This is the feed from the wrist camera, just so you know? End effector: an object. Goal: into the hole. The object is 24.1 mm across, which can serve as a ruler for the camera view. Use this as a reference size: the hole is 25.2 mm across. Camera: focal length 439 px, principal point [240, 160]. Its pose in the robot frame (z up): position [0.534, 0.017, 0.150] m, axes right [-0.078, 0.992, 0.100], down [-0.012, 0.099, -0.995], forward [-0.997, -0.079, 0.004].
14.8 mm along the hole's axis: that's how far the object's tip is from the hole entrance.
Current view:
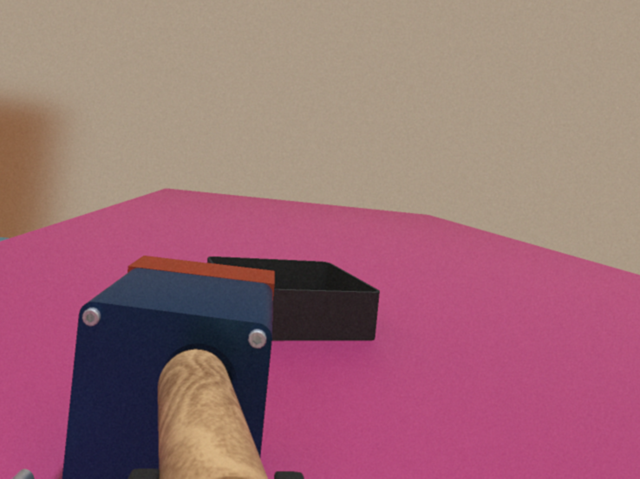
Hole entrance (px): [198, 382]
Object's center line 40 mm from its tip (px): [207, 456]
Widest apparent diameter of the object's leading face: 75 px
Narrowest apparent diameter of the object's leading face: 67 px
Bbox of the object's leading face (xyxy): [158, 349, 228, 421]
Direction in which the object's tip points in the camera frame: [-0.19, 0.05, 0.98]
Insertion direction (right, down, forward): [0.08, 0.01, 1.00]
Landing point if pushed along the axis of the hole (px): [200, 365]
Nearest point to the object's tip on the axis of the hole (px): [191, 403]
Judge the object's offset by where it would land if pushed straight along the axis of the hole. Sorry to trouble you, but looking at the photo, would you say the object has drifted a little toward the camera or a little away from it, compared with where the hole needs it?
toward
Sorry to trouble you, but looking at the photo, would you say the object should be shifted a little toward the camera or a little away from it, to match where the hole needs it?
away
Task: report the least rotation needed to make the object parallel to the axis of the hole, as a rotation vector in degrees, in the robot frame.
[0, 4, -15]
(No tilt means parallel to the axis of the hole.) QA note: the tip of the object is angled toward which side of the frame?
Left
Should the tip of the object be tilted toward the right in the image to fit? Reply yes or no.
yes
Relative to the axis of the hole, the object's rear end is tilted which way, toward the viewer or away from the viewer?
Toward
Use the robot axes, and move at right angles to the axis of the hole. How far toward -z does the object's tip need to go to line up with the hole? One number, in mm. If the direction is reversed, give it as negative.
6.3
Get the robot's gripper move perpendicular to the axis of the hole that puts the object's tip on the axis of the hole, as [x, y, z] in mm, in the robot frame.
[0.0, -0.2, -6.3]
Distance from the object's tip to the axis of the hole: 6.3 mm
